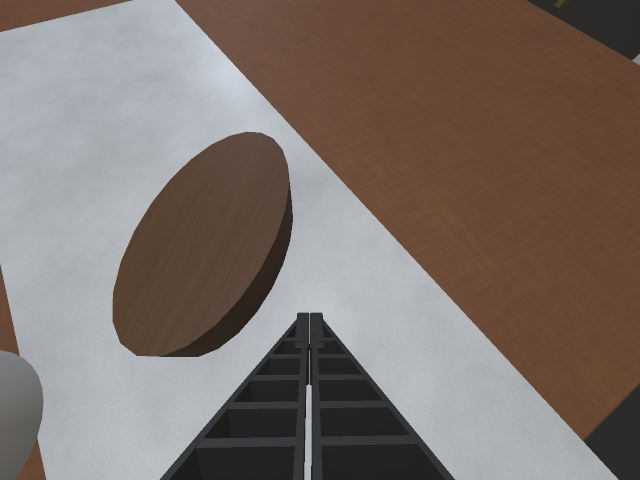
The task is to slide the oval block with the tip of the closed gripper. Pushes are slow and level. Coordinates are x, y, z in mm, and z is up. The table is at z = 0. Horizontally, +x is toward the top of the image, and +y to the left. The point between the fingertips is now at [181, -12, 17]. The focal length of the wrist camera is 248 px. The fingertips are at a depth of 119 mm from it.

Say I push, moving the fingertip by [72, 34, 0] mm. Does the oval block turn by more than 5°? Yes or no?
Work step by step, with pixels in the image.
The push goes from [309, 329] to [255, 202].
In the image, it goes mostly up.
The center of mass is at [224, 236].
The push's line passes right of the center of mass.
Pushing up, right of the center of mass, turns it counterclockwise.
Answer: Yes

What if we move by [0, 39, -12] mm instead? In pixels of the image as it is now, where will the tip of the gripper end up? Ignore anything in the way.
[235, 331]
